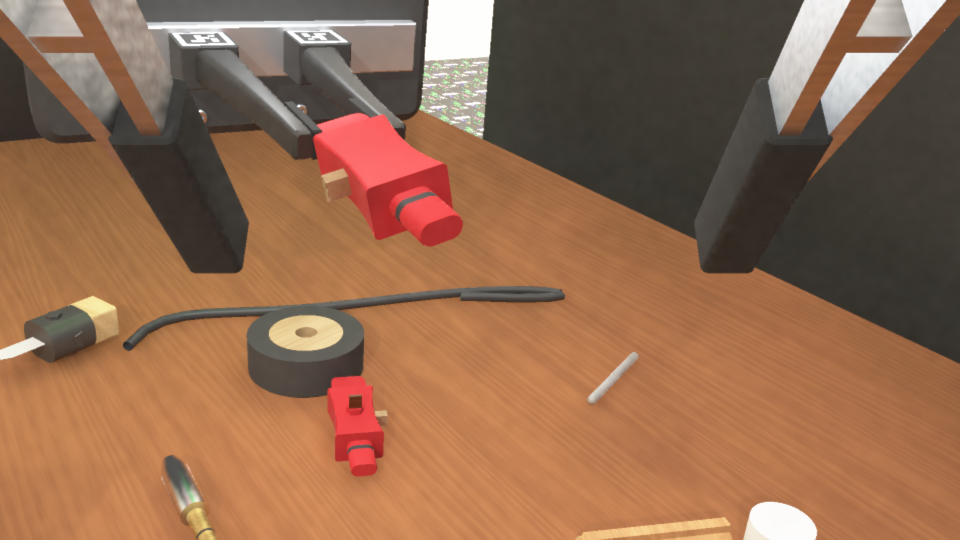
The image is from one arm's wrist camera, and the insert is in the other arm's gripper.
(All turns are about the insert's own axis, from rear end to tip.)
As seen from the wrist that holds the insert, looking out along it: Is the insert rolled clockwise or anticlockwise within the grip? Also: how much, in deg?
Clockwise, 13°

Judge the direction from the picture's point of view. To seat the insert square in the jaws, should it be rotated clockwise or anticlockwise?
Clockwise

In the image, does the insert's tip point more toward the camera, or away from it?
Toward

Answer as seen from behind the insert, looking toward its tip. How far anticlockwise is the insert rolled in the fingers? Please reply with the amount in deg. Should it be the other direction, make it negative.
-13

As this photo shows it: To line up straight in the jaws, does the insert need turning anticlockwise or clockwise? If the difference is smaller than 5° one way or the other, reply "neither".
Clockwise
